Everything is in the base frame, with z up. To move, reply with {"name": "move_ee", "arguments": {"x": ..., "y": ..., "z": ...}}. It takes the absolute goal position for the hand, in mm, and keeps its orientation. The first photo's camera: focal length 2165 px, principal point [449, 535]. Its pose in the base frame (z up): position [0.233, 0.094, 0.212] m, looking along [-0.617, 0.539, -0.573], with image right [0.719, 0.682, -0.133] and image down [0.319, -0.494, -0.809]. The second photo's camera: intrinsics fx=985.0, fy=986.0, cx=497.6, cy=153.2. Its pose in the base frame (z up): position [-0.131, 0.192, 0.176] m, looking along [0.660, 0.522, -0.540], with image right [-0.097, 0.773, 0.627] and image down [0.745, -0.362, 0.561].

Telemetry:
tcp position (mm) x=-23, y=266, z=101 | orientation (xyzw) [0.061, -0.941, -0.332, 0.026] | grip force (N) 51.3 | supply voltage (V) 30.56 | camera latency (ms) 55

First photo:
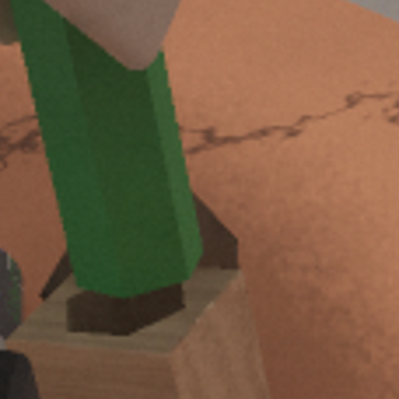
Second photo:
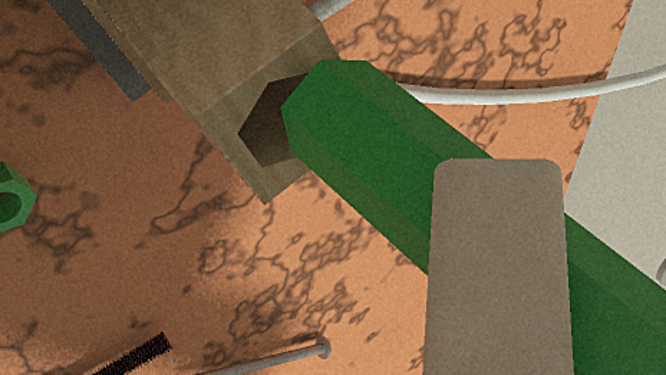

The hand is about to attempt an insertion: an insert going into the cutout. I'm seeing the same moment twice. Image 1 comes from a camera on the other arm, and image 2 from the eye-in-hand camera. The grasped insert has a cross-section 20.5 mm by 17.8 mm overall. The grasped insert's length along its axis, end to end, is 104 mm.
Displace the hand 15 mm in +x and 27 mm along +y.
{"name": "move_ee", "arguments": {"x": -8, "y": 293, "z": 101}}
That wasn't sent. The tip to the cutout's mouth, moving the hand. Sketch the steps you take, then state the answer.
Now at x=-23, y=266, z=101
Move by x=2, y=-6, z=-3
x: -23 + 2 = -21
y: 266 - 6 = 260
z: 101 - 3 = 98
=> {"name": "move_ee", "arguments": {"x": -21, "y": 260, "z": 98}}
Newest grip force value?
51.3 N
